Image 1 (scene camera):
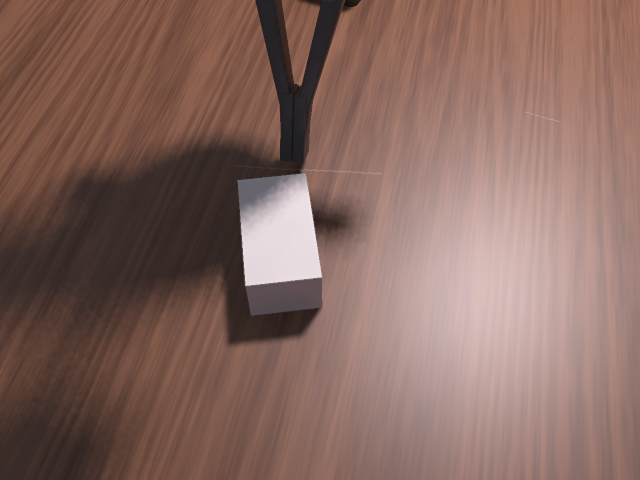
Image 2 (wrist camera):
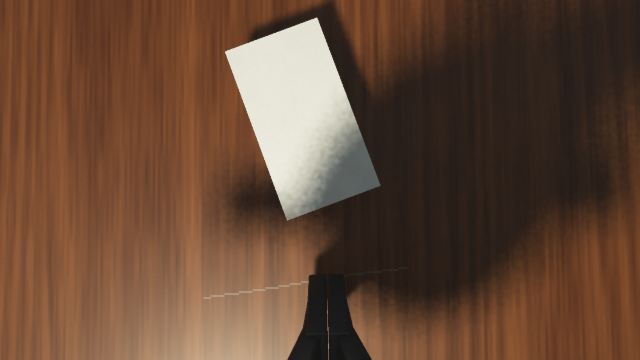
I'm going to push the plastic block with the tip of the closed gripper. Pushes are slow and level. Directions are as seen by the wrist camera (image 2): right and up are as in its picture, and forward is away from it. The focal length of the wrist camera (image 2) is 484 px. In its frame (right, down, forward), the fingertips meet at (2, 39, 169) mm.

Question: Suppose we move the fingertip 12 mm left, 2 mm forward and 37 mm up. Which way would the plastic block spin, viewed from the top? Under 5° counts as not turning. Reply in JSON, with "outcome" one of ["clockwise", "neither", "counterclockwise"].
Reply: {"outcome": "clockwise"}

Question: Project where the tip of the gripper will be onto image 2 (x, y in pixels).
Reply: (291, 186)

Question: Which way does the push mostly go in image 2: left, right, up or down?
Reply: up

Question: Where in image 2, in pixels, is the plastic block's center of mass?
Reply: (303, 124)

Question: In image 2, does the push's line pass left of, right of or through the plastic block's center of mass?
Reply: Left of it

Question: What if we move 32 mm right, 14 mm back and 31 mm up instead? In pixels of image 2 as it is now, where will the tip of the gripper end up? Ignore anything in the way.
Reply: (426, 203)

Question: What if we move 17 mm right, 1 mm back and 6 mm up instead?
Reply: (375, 275)

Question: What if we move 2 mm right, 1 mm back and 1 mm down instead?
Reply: (332, 294)

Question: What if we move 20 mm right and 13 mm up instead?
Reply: (384, 255)

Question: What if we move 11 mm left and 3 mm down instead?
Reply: (296, 299)
